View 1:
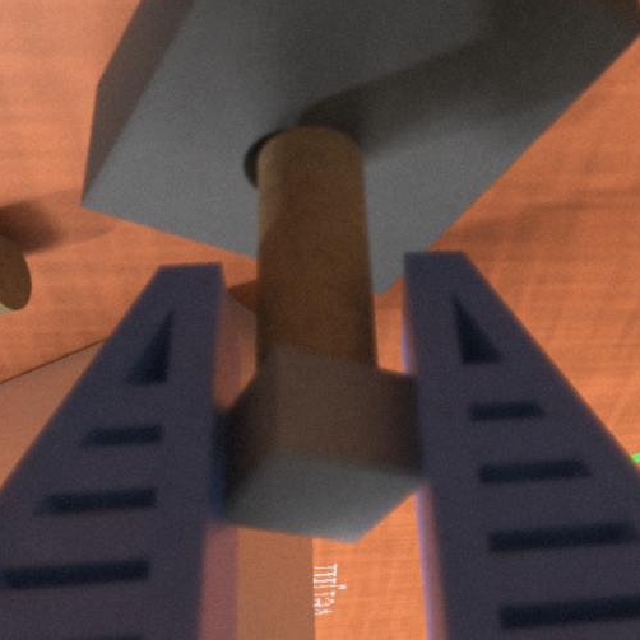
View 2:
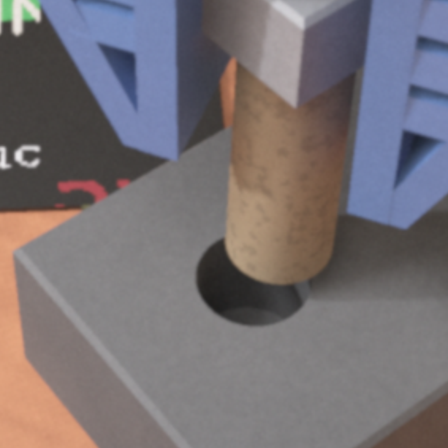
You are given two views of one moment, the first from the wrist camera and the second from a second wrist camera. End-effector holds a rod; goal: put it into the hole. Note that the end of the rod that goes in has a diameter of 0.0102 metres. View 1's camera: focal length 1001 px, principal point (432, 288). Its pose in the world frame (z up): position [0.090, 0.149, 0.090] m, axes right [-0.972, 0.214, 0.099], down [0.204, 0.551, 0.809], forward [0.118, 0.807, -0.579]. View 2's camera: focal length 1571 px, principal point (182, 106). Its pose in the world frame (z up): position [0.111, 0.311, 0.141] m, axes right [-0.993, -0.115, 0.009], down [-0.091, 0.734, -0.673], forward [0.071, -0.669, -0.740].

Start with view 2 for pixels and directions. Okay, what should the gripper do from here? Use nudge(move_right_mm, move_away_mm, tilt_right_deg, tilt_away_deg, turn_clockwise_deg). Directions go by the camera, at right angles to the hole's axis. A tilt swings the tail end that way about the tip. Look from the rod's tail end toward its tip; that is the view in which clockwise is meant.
nudge(-2.1, -2.5, 0, -2, 0)
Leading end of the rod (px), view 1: (311, 164)
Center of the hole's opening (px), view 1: (298, 166)
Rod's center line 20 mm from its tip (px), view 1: (316, 329)
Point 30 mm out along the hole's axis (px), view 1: (306, 427)
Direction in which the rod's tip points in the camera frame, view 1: [-0.10, -0.79, 0.61]
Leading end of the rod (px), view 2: (279, 241)
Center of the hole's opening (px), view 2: (253, 277)
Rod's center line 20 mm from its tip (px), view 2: (293, 93)
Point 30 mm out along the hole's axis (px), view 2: (269, 58)
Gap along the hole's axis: 2.6 mm
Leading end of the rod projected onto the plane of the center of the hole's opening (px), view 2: (277, 258)
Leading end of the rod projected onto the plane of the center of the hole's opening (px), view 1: (310, 145)
